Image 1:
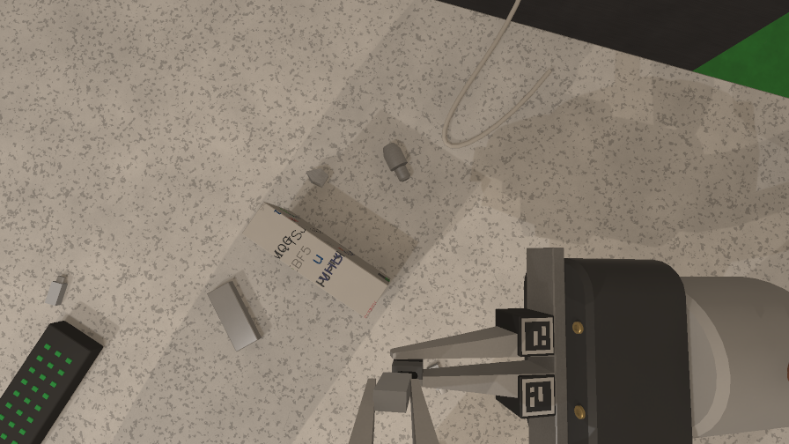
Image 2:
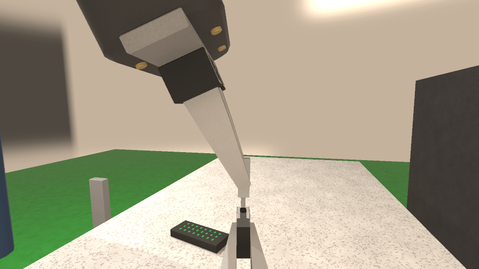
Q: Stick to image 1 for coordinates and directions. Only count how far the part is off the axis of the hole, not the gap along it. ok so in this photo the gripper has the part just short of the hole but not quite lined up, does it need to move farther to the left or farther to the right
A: farther to the right

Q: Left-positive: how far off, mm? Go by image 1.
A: 2.9 mm

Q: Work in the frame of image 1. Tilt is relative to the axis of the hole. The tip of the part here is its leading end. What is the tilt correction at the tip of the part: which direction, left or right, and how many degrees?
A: Left, 2.7°
